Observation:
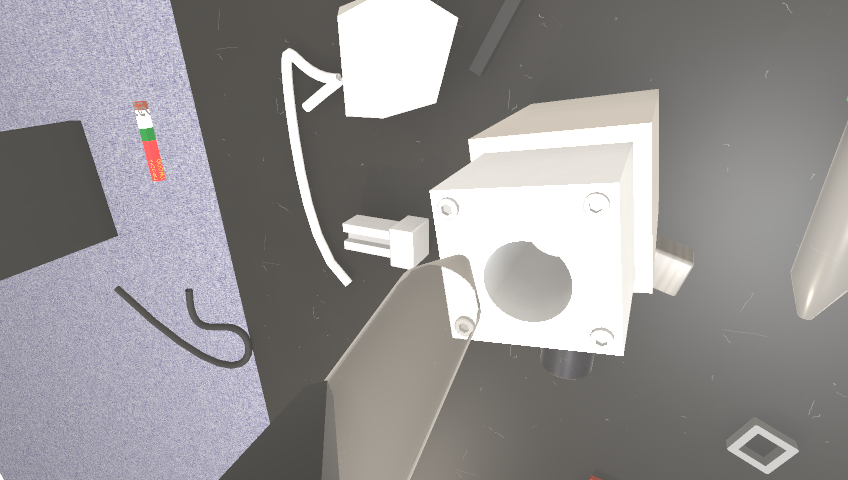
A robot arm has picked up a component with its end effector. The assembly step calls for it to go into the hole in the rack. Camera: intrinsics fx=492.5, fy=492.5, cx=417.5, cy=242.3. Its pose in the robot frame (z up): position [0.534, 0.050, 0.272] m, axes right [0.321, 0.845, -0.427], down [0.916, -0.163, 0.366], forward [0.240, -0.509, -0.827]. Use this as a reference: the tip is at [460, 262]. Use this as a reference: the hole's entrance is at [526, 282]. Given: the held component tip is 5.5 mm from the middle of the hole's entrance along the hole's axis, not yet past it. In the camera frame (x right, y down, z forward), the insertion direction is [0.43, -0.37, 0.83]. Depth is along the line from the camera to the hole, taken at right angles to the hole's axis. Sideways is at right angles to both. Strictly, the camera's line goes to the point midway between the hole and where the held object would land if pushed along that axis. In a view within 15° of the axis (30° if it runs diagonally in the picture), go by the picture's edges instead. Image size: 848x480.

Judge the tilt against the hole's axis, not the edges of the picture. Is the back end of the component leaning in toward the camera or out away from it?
away
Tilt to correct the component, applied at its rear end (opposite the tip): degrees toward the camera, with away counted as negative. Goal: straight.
3°
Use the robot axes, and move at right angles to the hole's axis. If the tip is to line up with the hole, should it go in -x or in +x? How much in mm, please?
+x, 11 mm
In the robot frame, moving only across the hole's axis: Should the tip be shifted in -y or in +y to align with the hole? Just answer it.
+y
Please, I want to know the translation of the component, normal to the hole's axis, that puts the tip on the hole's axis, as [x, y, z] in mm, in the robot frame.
[11.3, 15.6, 0.0]
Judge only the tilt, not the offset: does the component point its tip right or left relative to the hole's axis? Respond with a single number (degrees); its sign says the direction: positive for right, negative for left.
-6
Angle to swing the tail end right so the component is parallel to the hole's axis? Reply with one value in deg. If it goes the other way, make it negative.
-6
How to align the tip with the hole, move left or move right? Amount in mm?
right, 19 mm
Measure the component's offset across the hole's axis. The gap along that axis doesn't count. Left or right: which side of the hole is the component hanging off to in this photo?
left
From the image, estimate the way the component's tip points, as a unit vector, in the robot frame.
[-0.12, -0.03, -0.99]
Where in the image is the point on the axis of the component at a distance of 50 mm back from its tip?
[392, 381]
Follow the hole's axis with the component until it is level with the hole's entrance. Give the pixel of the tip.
[467, 255]
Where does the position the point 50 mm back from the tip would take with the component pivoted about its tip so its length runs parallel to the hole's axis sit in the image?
[375, 358]
